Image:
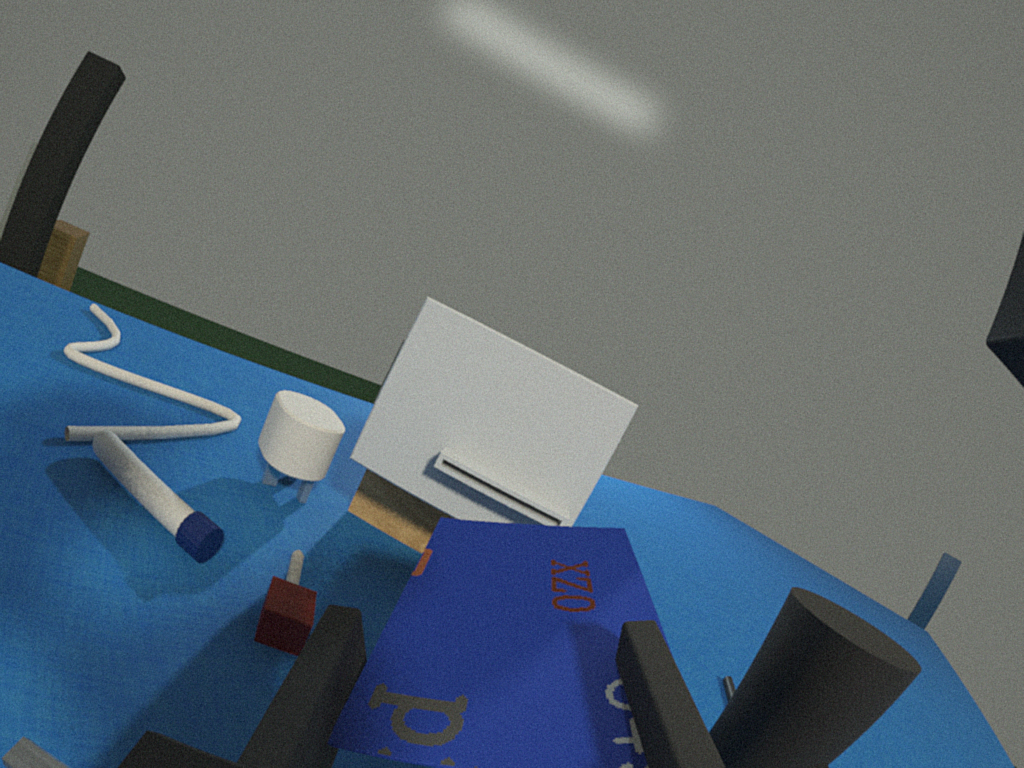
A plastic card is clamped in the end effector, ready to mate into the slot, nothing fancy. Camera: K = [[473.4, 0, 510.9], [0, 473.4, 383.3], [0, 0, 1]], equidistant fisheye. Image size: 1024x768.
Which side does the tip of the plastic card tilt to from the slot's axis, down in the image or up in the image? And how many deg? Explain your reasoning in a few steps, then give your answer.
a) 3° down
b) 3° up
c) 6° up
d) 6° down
Tip at (532, 525)
50 mm back along its center line: (527, 628)
If it were straight, that would be at (524, 606)
The difference has a component of 22.6 px down in the image
At about 4.33 px/mm, that's 22.6 / 4.33 = 5.2 mm
Its rear end leans asin(5.2 / 50) = 6° that way, so its tip points up in the image
Answer: c
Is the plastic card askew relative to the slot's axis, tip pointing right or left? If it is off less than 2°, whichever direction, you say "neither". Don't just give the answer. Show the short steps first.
Tip at (532, 525)
50 mm back along its center line: (527, 628)
If it were straight, that would be at (524, 606)
The difference has a component of 3.1 px right
At about 5.19 px/mm, that's 3.1 / 5.19 = 0.6 mm
Its rear end leans asin(0.6 / 50) = 1° that way, so its tip points left
Answer: neither
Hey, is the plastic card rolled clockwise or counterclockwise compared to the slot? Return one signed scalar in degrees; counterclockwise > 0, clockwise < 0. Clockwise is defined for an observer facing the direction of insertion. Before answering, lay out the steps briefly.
Across its tip, its midline runs from (445, 519) to (619, 528)
Matched to the slot, that would run from (453, 486) to (607, 560)
So it's rolled about 24° counterclockwise
Answer: 24
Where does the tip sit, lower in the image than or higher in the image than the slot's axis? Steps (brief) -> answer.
Tip at (532, 525), slot at (501, 493)
Gap along the axis ≈ 58.3 mm
Pushed straight in, it lands at (536, 480)
Its miss has a component of 13.5 px up in the image
Scale that way ≈ 2.34 px/mm
Offset = 13.5 / 2.34 = 5.8 mm
Answer: Higher
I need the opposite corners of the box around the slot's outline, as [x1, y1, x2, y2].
[440, 458, 562, 526]
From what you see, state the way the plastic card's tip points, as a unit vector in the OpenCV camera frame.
[0.06, -0.13, 0.99]
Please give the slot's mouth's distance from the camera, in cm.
19.8 cm
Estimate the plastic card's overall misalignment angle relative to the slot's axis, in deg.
6°
